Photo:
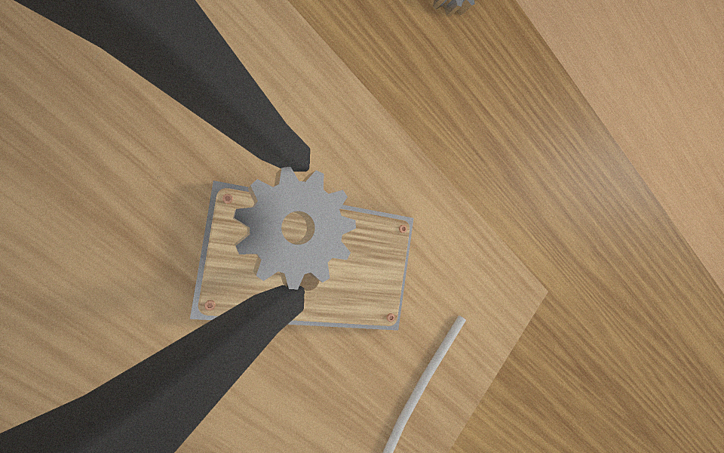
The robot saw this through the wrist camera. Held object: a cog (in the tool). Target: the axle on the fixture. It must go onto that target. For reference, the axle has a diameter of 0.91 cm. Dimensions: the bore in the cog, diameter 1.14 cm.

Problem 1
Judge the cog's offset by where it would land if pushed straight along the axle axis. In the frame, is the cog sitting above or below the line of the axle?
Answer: Above
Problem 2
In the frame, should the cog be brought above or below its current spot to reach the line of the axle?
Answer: Below
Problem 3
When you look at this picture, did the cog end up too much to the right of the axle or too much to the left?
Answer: left
